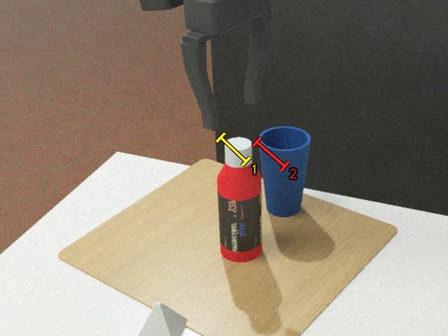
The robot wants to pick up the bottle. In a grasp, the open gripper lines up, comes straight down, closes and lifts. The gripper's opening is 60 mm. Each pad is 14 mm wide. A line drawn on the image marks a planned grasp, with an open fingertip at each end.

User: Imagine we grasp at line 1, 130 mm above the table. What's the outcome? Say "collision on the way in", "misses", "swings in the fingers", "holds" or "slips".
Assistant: holds
